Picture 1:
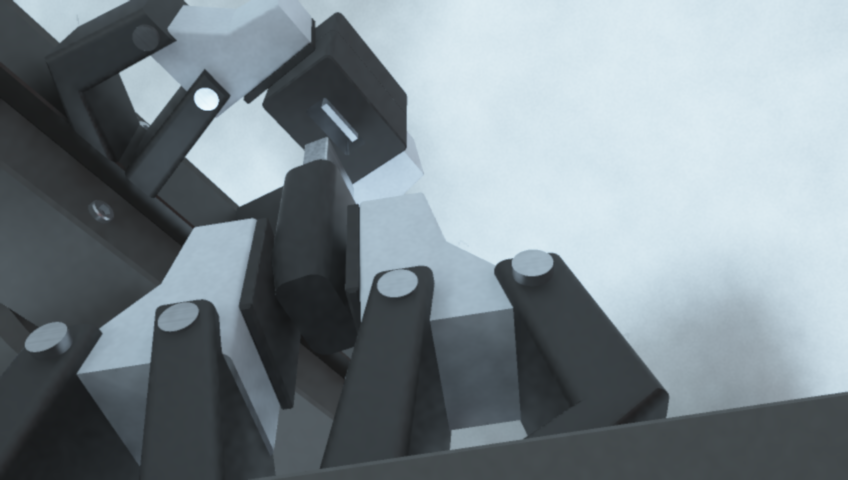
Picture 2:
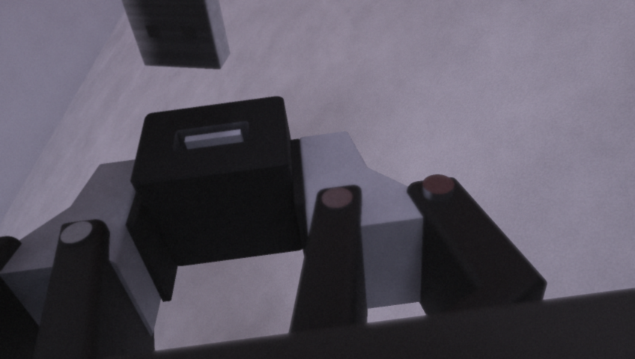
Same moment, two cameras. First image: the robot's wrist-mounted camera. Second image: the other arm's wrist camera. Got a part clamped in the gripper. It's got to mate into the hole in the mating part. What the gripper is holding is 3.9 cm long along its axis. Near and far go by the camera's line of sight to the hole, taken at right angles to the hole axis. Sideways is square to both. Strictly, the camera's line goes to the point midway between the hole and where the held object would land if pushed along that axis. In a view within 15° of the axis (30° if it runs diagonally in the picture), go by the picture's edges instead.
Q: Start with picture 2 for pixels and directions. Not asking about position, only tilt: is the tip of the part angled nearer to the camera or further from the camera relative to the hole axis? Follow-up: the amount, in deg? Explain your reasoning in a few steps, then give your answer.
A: If it were straight, the part would be seen about 59° from end-on
It's seen about 62° from end-on
Its rear end leans 62 - 59 = 3° further from the camera, so its tip points nearer to the camera
Answer: 3° nearer
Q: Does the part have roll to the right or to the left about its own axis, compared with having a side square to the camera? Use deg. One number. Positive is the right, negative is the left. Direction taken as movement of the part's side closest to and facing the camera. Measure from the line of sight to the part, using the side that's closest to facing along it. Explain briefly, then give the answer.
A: Across its tip, its midline runs from (150, 58) to (226, 61)
Square to the camera, that would run from (146, 69) to (227, 51)
So it's rolled about 30° to the left
Answer: -30
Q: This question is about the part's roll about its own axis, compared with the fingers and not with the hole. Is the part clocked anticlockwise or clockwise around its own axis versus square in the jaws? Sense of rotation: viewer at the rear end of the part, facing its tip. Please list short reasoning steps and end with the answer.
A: Across its tip, its midline runs from (150, 58) to (226, 61)
Square in the fingers, that would run from (154, 54) to (222, 66)
So it's rolled about 12° anticlockwise
Answer: Anticlockwise
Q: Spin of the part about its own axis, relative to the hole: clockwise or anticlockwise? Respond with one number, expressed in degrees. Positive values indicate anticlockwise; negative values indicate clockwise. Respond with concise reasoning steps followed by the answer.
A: Across its tip, its midline runs from (150, 58) to (226, 61)
Matched to the hole, that would run from (147, 64) to (228, 56)
So it's rolled about 16° clockwise
Answer: -16
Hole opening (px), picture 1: (336, 127)
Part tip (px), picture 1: (330, 167)
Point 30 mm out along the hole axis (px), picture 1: (320, 214)
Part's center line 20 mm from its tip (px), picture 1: (325, 232)
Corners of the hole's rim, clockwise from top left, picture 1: (304, 111), (324, 96), (366, 142), (346, 156)
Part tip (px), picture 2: (187, 60)
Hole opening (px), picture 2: (211, 135)
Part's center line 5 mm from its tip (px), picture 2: (178, 28)
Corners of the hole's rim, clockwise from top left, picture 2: (175, 130), (248, 120), (248, 141), (172, 151)
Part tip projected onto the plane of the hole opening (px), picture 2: (212, 135)
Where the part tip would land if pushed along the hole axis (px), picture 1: (337, 128)
